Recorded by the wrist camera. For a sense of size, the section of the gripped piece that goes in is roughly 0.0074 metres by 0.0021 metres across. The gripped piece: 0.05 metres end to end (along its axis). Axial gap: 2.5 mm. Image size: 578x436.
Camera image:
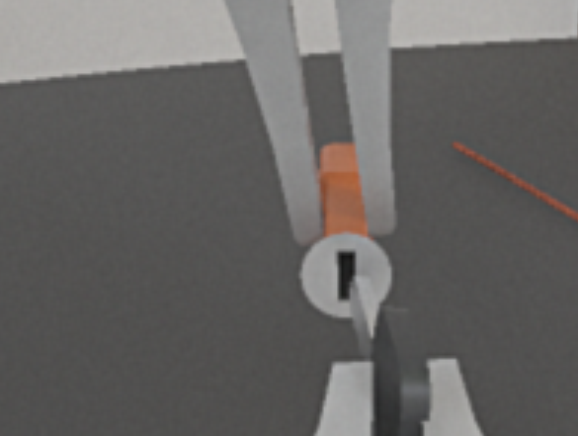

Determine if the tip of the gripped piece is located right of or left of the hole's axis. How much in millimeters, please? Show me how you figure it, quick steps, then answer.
Tip at (357, 292), hole at (346, 275)
Gap along the axis ≈ 2.5 mm
Pushed straight in, it lands at (357, 286)
Its miss has a component of 10.4 px right
Scale that way ≈ 6.69 px/mm
Offset = 10.4 / 6.69 = 1.6 mm
So: Right, 1.6 mm
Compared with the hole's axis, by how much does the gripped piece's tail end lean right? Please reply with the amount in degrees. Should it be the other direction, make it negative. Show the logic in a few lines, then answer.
Tip at (357, 292)
30 mm back along its center line: (383, 386)
If it were straight, that would be at (360, 385)
The difference has a component of 23.1 px right
At about 8.14 px/mm, that's 23.1 / 8.14 = 2.8 mm
Its tail end leans asin(2.8 / 30) = 5° that way, so its tip points left
So: 5
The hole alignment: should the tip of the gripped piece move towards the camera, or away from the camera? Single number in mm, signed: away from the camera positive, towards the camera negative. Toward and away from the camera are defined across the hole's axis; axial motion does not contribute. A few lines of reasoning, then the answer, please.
Tip at (357, 292), hole at (346, 275)
Gap along the axis ≈ 2.5 mm
Pushed straight in, it lands at (357, 286)
Its miss has a component of 10.7 px away from the camera
Scale that way ≈ 6.23 px/mm
Offset = 10.7 / 6.23 = 1.7 mm
So: -1.7
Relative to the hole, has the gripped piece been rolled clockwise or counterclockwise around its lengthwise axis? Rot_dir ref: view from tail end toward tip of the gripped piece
Clockwise
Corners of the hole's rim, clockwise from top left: (337, 250), (355, 250), (355, 300), (337, 300)
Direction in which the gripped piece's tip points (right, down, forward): [-0.19, -0.34, 0.92]
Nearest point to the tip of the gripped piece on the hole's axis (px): (346, 282)
